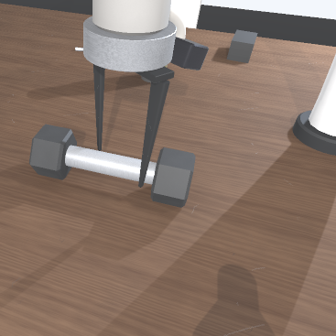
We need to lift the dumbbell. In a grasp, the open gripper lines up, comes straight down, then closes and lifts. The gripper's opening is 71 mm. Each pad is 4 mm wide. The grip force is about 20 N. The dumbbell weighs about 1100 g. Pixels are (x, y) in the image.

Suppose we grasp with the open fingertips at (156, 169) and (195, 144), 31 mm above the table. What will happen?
A finger hits the dumbbell on the way in.
